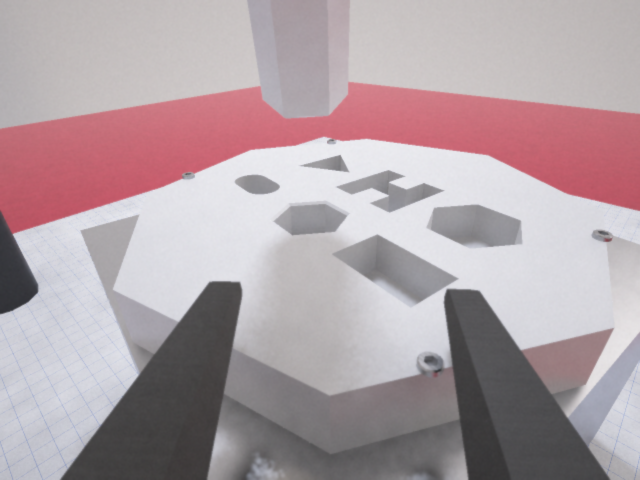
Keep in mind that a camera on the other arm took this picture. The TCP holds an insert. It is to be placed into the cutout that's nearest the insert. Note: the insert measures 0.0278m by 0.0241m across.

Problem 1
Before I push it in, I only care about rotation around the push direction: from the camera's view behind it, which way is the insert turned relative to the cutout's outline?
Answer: Clockwise
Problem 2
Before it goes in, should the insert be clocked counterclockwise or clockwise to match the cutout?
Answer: counterclockwise
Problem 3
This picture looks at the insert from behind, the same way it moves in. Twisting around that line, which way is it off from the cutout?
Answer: Clockwise.
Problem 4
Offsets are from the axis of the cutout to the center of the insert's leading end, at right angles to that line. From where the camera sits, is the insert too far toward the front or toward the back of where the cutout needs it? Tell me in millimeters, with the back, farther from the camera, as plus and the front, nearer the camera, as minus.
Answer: -2.0 mm
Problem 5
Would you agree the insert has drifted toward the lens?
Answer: Yes
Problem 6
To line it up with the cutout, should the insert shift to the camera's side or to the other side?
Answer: the other side
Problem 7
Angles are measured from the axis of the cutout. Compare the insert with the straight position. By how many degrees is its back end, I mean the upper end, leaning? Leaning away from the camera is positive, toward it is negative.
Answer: -17°
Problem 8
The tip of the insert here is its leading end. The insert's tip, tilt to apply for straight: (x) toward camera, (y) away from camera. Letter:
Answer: x
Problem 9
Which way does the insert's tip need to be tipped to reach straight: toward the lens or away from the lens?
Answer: Toward the lens, by 17°.
